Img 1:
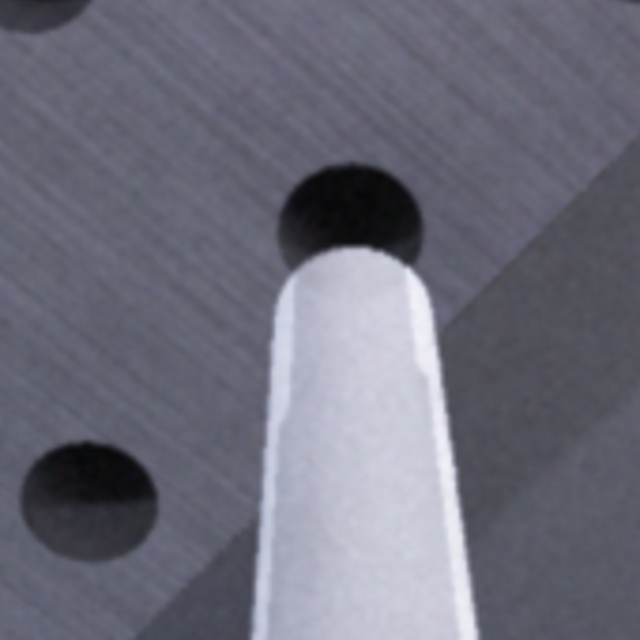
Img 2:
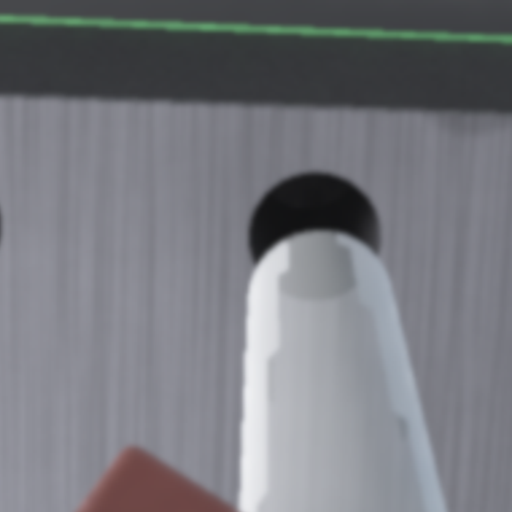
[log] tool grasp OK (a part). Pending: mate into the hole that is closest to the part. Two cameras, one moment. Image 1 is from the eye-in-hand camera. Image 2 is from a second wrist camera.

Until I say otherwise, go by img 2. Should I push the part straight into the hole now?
Yes. It's lined up and straight, so slide it straight in.
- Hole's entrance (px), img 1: (350, 232)
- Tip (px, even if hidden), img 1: (353, 316)
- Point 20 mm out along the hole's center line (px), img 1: (353, 319)
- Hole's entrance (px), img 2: (314, 236)
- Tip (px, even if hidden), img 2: (320, 297)
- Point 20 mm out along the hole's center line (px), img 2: (321, 298)
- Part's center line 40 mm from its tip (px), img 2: (339, 487)
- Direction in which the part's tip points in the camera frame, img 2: [-0.05, -0.23, 0.97]
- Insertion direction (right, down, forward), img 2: [-0.05, -0.23, 0.97]
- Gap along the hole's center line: 19.5 mm
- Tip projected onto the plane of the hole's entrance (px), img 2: (314, 237)
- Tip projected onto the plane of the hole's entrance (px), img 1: (350, 231)
